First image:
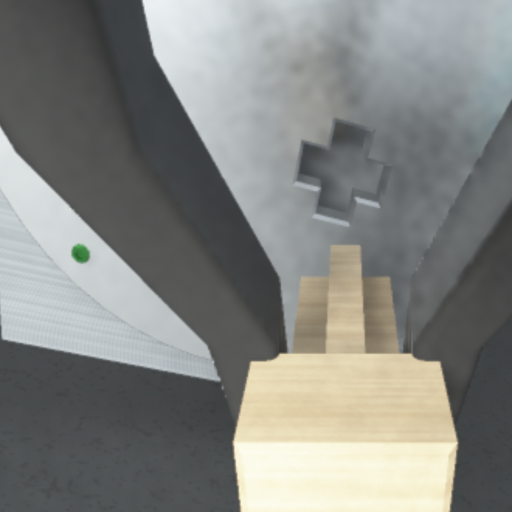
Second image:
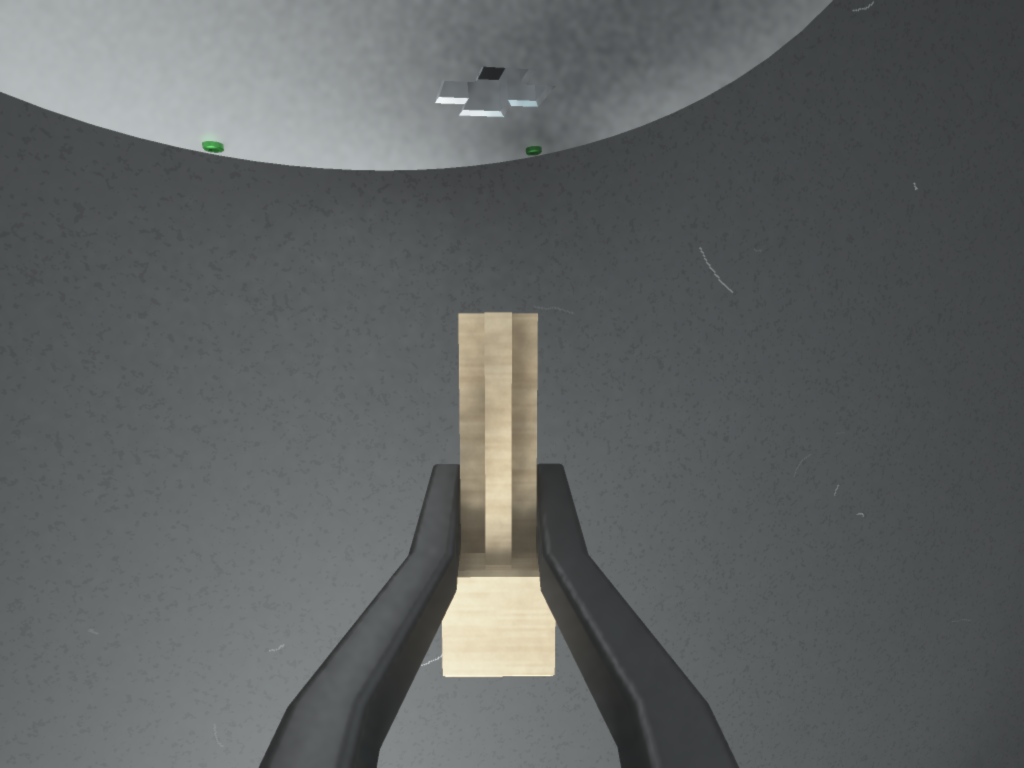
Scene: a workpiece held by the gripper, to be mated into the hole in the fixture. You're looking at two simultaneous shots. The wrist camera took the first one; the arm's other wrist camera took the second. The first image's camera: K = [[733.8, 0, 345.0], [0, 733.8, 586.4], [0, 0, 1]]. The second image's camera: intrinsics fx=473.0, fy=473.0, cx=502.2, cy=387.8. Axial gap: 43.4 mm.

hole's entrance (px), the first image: (342, 175)
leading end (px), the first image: (345, 291)
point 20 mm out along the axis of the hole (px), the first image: (348, 205)
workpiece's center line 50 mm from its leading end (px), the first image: (345, 408)
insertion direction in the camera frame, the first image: [-0.07, -0.72, 0.69]
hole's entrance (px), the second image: (493, 94)
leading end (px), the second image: (498, 314)
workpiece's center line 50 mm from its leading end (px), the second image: (498, 519)
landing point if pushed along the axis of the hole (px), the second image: (484, 112)
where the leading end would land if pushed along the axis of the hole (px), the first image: (333, 213)
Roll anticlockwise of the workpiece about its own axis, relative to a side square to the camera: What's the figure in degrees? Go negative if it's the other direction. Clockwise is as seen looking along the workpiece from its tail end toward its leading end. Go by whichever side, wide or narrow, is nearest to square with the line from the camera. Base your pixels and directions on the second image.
0
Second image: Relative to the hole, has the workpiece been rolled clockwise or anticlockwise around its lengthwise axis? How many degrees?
anticlockwise, 15 degrees
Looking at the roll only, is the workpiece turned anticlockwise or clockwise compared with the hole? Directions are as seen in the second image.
anticlockwise
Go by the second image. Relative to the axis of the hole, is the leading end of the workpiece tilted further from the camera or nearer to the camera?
further
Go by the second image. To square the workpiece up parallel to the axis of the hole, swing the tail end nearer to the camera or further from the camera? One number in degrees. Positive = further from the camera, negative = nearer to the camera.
5
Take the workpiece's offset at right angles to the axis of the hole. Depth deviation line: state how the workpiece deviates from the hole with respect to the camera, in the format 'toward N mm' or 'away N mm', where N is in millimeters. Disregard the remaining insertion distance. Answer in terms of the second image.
away 8.6 mm
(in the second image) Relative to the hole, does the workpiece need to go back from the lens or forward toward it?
Forward toward the lens, 8.6 mm.
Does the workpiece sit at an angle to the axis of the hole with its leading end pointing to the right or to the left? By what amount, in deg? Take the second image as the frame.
right, 4 degrees
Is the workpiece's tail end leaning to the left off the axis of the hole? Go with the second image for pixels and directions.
yes
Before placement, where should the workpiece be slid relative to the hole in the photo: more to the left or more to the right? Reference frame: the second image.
It should be slid more to the right.
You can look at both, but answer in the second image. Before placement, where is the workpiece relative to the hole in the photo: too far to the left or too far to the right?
It's too far to the left.
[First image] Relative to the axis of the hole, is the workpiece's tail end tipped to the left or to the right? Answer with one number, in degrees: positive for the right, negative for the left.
-3
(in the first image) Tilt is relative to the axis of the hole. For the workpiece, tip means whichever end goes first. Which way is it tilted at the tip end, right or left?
right
